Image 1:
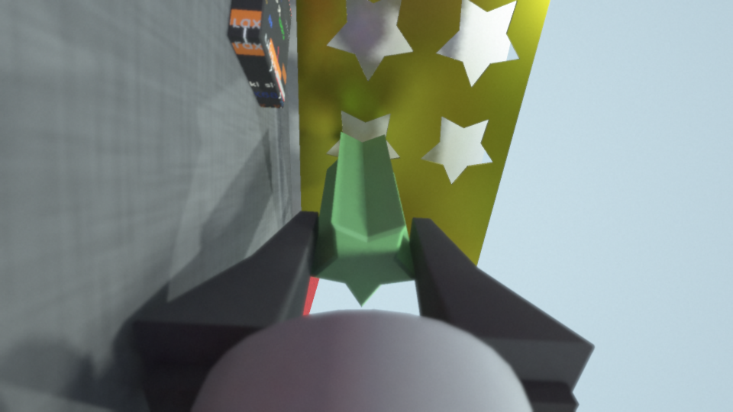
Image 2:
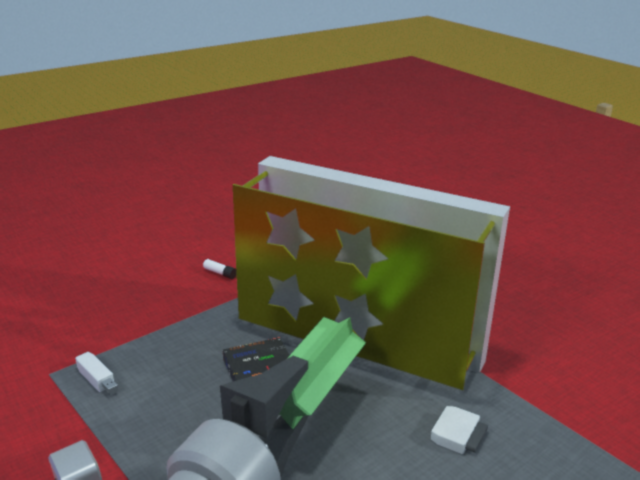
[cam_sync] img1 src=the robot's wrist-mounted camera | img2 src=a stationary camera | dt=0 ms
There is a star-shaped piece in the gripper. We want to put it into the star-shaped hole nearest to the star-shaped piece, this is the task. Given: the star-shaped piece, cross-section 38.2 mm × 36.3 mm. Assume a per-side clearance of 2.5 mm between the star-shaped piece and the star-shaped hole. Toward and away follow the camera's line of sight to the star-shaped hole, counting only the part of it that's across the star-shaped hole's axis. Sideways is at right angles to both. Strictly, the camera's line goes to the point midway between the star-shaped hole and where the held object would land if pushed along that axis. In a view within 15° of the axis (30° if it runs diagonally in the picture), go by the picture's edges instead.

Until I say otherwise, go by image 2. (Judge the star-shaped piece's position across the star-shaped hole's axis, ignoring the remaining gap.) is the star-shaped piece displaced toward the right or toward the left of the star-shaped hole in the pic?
toward the right

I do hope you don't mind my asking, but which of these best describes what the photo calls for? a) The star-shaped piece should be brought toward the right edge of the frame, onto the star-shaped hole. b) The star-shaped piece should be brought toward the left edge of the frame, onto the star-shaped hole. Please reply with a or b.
b

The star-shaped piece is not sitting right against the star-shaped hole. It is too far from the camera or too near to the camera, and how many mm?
Too far from the camera, by 1.6 mm.

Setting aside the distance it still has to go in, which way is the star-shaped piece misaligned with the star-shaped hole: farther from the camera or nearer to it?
Farther
